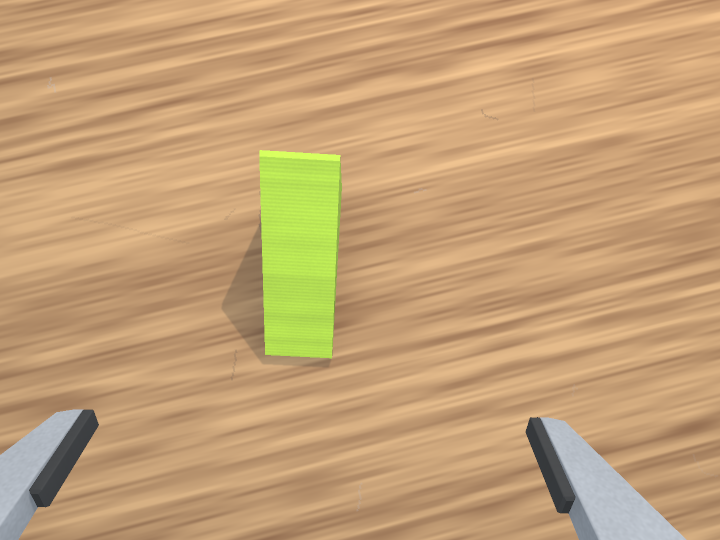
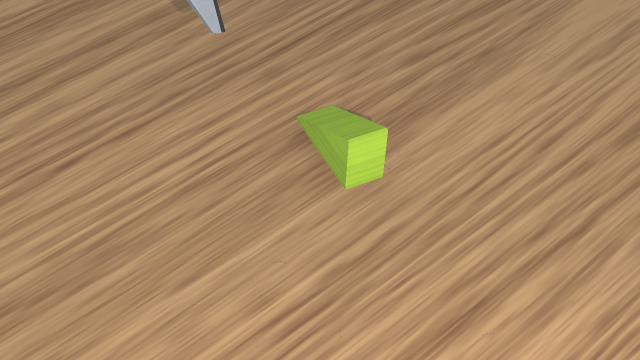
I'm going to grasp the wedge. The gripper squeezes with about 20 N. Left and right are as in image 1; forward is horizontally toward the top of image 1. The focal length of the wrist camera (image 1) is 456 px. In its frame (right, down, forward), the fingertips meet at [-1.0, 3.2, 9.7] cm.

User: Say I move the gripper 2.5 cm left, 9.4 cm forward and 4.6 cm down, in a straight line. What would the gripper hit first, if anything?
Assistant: Nothing

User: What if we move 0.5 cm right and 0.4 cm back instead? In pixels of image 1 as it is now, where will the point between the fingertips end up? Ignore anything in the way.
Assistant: [336, 438]

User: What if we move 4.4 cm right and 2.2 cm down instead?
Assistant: [490, 398]

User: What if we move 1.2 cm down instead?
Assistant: [318, 407]

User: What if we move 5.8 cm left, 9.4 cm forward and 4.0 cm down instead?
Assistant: [141, 82]

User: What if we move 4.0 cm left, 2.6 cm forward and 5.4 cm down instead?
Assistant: [206, 302]

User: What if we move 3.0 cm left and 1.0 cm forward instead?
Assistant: [174, 374]

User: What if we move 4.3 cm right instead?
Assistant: [514, 418]
